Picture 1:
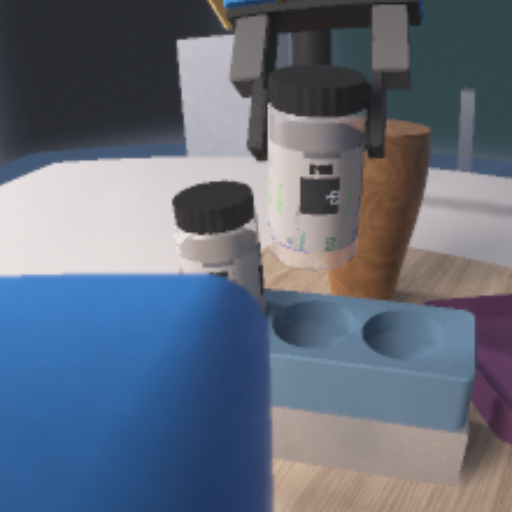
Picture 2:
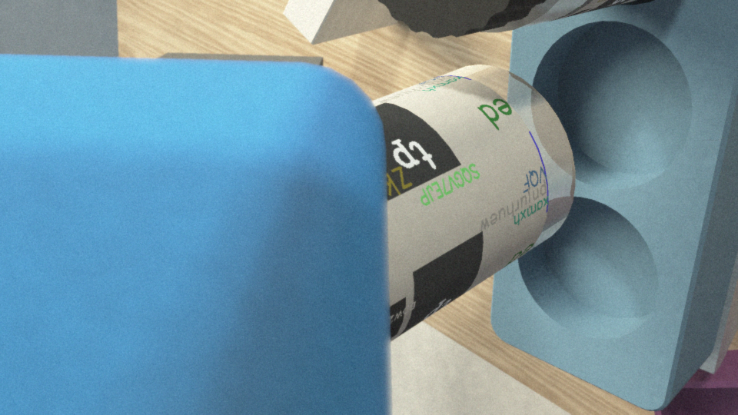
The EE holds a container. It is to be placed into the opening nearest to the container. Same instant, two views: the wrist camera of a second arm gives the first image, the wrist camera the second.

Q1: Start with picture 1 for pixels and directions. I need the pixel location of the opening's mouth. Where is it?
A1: (314, 323)

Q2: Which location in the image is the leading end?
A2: (313, 248)

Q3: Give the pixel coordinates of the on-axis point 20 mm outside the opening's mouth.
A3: (312, 290)

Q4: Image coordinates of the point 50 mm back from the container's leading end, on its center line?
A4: (316, 150)

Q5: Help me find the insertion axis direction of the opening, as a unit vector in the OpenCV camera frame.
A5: [0.09, 0.74, 0.67]

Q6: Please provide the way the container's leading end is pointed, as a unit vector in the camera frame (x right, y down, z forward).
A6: [0.03, 0.68, 0.73]

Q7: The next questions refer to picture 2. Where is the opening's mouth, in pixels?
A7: (604, 108)

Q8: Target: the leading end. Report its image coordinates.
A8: (497, 156)

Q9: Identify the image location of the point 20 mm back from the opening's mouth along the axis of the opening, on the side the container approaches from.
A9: (563, 126)

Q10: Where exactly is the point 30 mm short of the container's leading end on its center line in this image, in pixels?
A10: (397, 207)

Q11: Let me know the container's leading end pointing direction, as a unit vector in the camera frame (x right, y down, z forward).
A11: [0.74, -0.37, 0.56]

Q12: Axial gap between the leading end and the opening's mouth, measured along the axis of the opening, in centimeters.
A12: 4.4 cm

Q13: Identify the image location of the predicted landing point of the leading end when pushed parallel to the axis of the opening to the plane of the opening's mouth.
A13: (597, 112)

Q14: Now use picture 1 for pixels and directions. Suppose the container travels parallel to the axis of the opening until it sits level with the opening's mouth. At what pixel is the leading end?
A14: (315, 325)

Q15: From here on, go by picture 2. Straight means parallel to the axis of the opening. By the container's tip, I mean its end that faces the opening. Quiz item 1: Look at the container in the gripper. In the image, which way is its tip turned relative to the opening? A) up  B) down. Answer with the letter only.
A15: A

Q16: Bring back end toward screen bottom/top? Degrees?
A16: Toward screen top, 2.0°

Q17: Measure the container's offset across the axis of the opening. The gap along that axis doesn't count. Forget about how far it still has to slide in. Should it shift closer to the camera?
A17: Yes

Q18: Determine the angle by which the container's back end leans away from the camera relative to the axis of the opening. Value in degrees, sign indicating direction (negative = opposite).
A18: 5.9

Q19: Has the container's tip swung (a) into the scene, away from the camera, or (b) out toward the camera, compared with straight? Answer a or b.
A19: b

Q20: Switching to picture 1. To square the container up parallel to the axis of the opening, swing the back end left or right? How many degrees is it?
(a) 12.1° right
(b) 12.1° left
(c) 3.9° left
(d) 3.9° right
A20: c
